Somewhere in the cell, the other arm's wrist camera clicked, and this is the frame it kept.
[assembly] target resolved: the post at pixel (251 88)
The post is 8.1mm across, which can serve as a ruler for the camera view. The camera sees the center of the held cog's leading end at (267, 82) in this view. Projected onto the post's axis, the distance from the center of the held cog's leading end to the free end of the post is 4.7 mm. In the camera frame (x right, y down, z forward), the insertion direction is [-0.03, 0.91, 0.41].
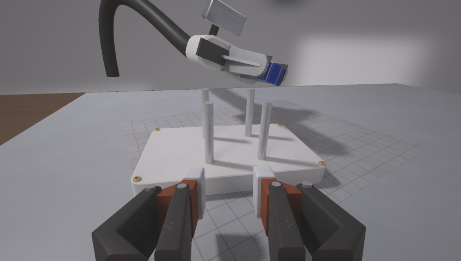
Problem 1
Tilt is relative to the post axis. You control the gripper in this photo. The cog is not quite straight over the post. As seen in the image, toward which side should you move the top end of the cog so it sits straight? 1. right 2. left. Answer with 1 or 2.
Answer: 2

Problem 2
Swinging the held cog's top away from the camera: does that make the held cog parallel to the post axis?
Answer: No

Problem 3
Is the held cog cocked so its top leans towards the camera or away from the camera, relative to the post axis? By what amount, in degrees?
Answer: Away, 12.1°

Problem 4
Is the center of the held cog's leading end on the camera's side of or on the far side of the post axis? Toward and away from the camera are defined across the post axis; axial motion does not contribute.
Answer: Far side
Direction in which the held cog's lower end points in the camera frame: [-0.34, 0.91, 0.24]
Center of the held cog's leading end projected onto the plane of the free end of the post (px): (267, 86)
